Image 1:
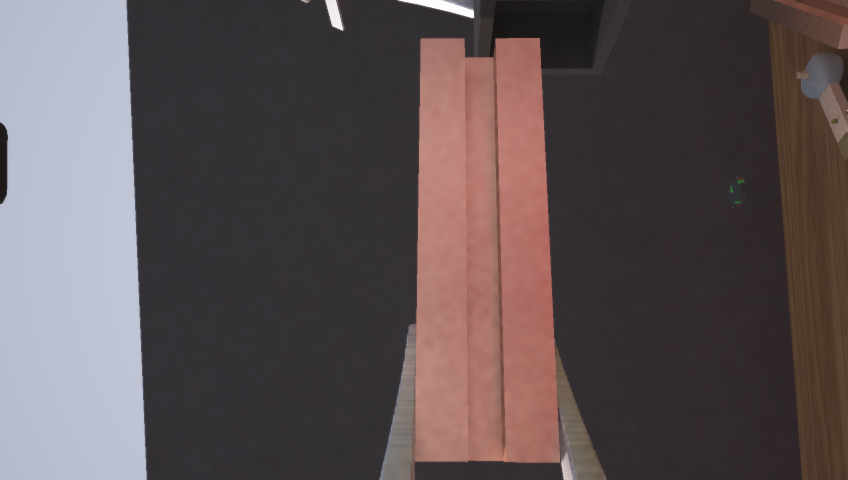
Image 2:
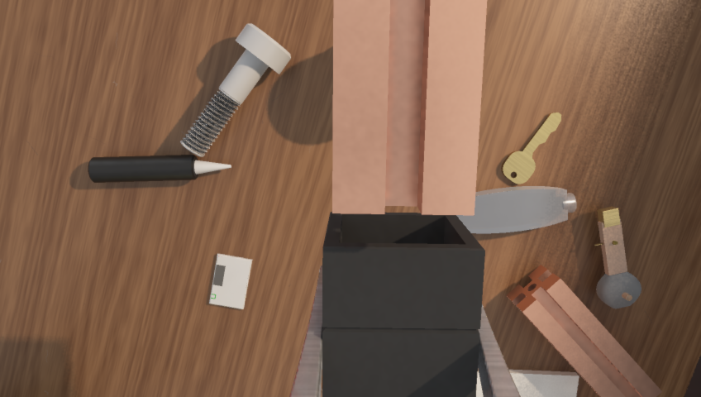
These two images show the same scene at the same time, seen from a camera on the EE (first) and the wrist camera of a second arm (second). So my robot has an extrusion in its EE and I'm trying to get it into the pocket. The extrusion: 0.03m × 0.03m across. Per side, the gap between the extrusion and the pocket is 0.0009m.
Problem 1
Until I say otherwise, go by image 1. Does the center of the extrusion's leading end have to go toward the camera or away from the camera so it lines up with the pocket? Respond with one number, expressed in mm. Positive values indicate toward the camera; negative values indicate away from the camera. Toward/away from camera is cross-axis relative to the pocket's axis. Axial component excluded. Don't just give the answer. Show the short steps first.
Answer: Image 1: tip at x=477, y=71, pocket at x=548, y=37
Image 2: tip at x=397, y=200, pocket at x=397, y=227
Let g be the gap along the axis, d the offset away from image 1's camera, and s the offset to the right in image 1
s ≈ -19.9 mm
In image 1 it looks 6.7 mm out along the axis: 0.83 g + 0.56 d + 0.03 s = 6.7
In image 2 it looks -0.2 mm across the axis (right is positive): 0.98 d - 0.21 s = -0.2
Solving: g = 11.8 mm, d = -4.5 mm
Final answer: -4.5
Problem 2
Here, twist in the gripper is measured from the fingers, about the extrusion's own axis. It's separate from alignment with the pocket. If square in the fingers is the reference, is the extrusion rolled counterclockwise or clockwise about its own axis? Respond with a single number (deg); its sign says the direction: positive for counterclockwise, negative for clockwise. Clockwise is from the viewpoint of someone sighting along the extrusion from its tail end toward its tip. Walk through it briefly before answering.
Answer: Across its tip, its midline runs from x=422, y=71 to x=532, y=70
Square in the fingers, that would run from x=422, y=70 to x=531, y=71
So it's rolled about 1° counterclockwise
Final answer: 1
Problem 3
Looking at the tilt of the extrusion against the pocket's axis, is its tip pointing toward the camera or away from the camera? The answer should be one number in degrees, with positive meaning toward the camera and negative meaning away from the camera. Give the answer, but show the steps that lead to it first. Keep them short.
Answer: If it were straight, the extrusion would be seen about 58° from end-on
It's seen about 58° from end-on
Its tail end leans 58 - 58 = 0°
Final answer: 0
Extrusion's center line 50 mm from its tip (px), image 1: x=479, y=245
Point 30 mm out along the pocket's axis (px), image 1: x=553, y=133
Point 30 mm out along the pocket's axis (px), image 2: x=401, y=119
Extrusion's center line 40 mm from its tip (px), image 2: x=403, y=25
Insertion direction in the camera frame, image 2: [-0.01, 0.98, 0.20]
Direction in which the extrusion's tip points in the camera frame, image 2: [-0.01, 0.98, 0.20]
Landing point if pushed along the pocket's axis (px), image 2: x=396, y=248
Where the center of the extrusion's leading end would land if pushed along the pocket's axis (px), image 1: x=476, y=33
